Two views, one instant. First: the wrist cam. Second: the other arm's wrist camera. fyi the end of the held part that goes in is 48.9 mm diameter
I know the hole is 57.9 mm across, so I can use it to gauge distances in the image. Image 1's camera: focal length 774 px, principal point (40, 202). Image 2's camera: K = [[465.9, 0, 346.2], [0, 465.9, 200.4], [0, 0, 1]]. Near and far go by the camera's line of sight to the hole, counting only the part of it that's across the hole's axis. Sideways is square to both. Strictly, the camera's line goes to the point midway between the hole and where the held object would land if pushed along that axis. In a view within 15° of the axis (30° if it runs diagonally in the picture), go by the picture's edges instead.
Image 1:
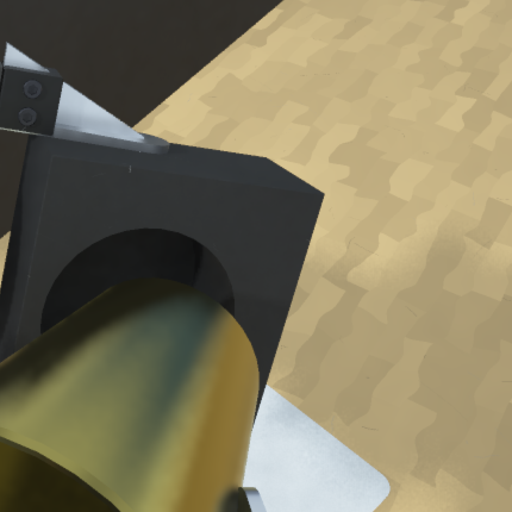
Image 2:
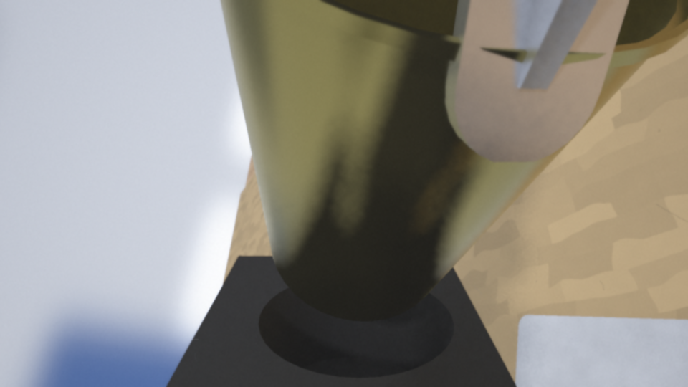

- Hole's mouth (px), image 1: (139, 321)
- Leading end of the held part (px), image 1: (163, 364)
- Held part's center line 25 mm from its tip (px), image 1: (130, 416)
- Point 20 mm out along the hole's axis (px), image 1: (159, 356)
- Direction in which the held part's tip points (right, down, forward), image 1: [0.45, -0.31, 0.84]
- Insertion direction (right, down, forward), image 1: [-0.15, -0.32, 0.94]
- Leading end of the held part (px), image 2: (357, 241)
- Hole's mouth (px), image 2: (356, 315)
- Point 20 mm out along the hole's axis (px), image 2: (357, 254)
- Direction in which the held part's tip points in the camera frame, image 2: [-0.14, 0.62, 0.77]
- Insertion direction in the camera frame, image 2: [-0.01, 0.96, 0.28]
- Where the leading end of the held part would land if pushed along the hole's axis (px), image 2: (355, 316)
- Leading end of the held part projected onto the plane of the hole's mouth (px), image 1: (138, 321)
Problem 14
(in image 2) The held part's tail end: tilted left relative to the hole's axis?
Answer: No
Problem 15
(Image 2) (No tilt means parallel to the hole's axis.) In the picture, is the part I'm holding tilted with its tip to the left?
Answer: Yes
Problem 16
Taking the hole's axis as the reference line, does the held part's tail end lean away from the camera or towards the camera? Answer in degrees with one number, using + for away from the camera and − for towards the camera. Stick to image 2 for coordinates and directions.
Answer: -34
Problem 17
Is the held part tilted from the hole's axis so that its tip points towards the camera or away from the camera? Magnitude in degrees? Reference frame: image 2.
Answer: 34° away
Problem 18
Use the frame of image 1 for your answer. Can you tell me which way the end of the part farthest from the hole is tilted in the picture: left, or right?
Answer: Left
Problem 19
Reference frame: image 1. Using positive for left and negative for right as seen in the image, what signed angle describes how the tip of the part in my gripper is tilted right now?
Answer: -31°
